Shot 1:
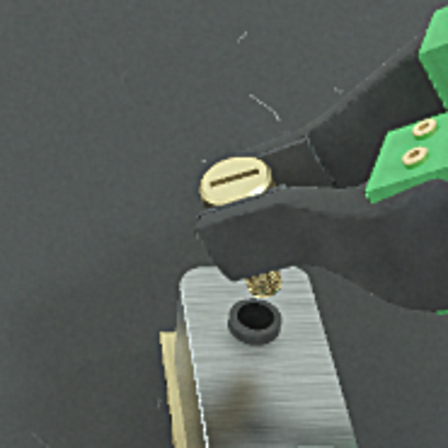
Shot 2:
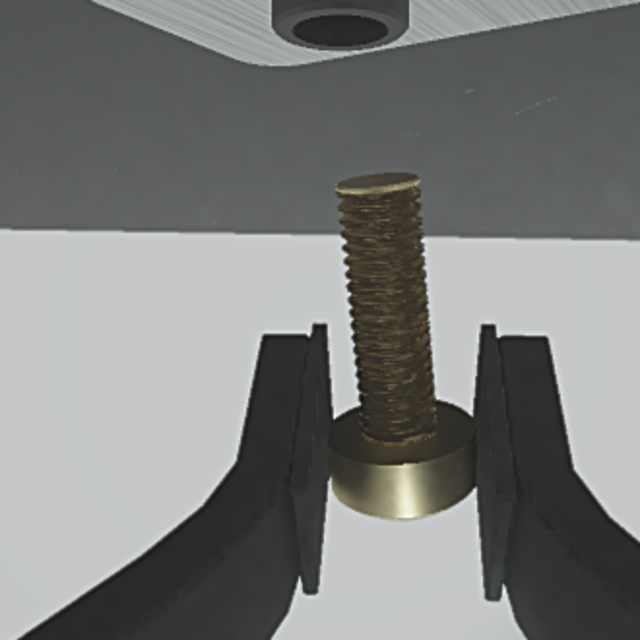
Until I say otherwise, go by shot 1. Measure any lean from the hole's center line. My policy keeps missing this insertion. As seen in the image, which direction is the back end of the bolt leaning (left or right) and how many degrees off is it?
Left, 19 degrees
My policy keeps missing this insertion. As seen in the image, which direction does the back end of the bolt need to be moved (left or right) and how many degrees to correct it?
Right, 19 degrees
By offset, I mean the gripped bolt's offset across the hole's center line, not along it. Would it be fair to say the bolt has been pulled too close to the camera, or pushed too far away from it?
pulled
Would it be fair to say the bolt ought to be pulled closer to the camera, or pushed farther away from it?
pushed
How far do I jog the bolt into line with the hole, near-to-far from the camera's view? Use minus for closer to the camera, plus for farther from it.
+3.8 mm
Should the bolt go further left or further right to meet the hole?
left
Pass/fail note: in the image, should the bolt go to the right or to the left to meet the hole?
To the left
